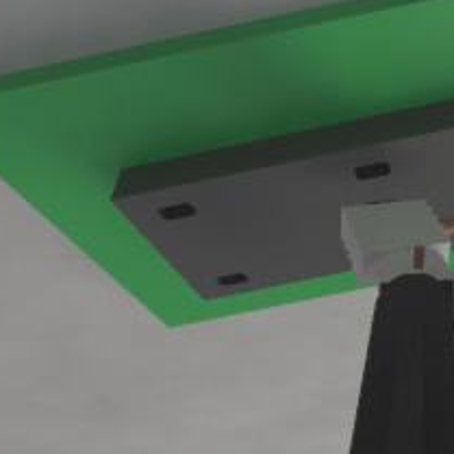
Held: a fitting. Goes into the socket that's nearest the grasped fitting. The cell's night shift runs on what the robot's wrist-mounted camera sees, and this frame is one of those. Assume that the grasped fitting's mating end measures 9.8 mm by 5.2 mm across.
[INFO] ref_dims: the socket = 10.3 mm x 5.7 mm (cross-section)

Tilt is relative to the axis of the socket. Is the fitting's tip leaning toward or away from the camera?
It's leaning away from the camera.
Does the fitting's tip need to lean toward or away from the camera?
It needs to lean toward the camera.
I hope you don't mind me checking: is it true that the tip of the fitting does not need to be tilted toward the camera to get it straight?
No
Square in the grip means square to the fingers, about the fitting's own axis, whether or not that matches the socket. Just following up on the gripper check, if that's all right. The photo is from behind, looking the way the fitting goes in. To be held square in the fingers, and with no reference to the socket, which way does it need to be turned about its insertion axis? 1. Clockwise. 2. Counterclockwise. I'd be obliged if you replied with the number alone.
2
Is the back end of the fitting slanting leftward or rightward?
It slants rightward.
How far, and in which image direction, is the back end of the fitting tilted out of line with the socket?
12° to the right
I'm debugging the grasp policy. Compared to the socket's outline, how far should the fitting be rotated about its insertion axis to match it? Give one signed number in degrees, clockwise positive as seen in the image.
-19°
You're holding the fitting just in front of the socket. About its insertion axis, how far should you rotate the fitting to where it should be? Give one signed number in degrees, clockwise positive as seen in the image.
-19°
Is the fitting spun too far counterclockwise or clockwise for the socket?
Clockwise
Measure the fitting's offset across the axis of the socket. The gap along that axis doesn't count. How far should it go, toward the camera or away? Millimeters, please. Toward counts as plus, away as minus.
+4.3 mm
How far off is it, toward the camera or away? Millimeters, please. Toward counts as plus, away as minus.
-4.3 mm
